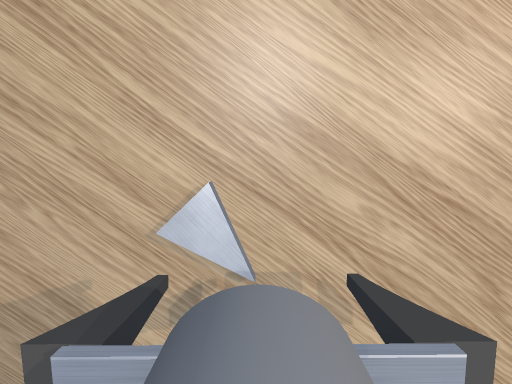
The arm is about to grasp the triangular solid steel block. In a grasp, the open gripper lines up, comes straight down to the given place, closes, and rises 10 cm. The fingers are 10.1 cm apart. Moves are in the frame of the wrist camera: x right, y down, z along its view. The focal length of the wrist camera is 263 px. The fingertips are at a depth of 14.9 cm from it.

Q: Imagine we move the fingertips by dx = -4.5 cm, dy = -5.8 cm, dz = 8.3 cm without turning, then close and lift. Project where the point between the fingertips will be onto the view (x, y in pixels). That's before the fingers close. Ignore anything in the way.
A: (205, 182)

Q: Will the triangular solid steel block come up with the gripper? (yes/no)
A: no

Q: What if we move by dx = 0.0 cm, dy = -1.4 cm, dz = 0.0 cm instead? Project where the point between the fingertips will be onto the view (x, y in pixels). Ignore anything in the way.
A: (257, 254)

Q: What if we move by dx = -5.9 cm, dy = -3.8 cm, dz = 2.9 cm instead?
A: (169, 209)
